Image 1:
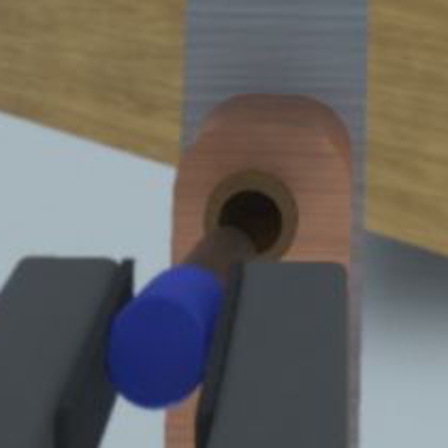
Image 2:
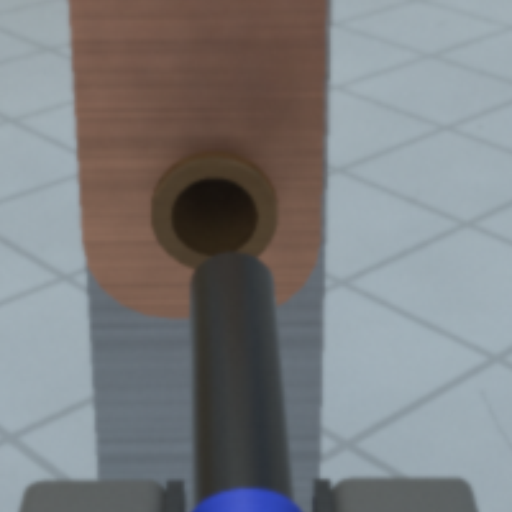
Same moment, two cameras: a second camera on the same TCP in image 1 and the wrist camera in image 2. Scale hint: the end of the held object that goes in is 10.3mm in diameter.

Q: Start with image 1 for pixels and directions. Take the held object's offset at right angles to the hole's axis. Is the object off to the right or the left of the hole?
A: It's off to the left.
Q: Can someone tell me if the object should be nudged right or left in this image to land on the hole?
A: It should be nudged right.
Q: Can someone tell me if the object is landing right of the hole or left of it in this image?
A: It's landing left of it.
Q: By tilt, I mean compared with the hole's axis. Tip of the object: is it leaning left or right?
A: Right.
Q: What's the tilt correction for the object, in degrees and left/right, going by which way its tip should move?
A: 4° left
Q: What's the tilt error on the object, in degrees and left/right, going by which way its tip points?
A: 4° right
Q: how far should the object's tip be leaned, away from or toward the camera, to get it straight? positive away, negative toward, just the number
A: -9°
